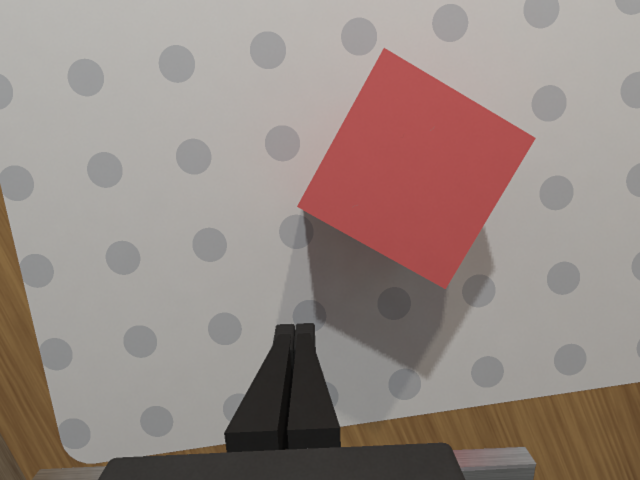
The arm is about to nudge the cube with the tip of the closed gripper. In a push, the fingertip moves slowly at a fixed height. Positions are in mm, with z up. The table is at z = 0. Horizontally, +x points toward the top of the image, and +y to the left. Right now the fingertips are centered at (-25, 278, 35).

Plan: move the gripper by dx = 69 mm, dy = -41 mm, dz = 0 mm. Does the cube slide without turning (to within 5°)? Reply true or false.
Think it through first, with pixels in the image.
The push goes from (296, 341) to (396, 178).
In the image, it goes mostly up.
The center of mass is at (396, 177).
The push's line passes through the center of mass.
Pushing up, through the center of mass, slides it with almost no turn.
Answer: true
